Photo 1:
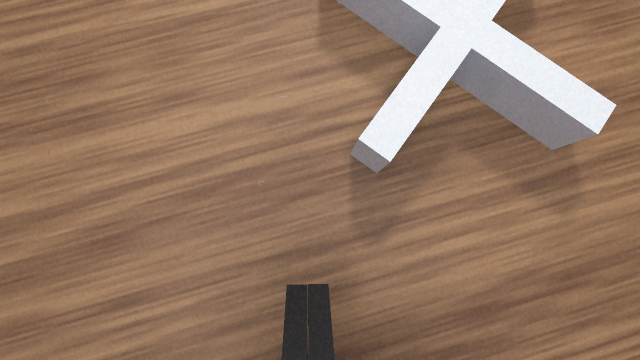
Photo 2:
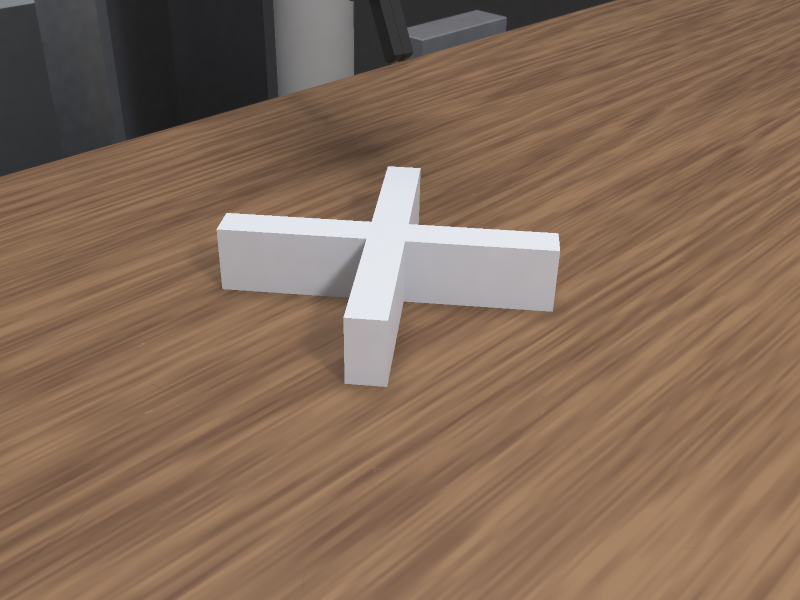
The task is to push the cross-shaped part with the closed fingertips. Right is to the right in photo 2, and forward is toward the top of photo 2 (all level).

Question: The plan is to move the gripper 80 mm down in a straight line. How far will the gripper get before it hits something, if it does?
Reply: About 69 mm
